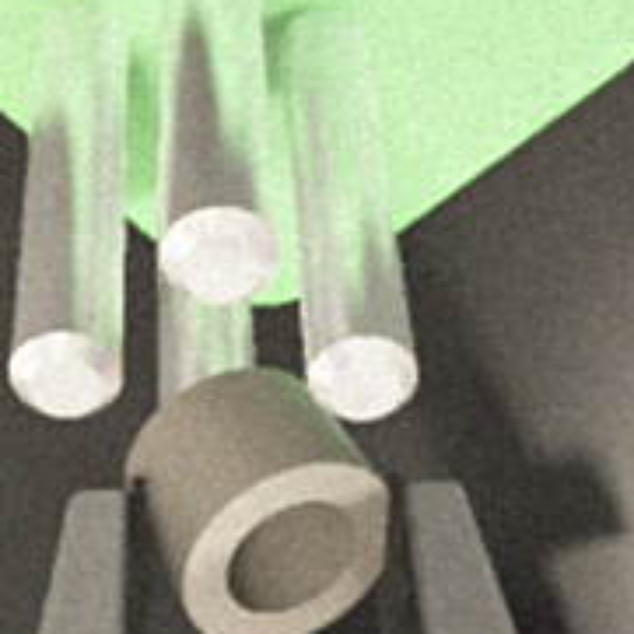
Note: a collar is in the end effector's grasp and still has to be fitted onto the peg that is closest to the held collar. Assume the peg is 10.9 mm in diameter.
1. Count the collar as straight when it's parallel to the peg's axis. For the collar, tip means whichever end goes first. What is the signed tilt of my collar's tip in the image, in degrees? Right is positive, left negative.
-21°

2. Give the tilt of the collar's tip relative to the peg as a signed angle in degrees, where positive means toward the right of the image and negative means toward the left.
-21°

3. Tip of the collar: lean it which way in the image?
Right

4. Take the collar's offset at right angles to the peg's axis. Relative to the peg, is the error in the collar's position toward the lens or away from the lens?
Away from the lens

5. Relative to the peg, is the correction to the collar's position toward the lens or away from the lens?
Toward the lens

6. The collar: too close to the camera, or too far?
Too far

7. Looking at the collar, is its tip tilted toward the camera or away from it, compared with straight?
away

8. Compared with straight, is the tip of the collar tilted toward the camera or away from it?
The tip is tilted 5° away from the camera.
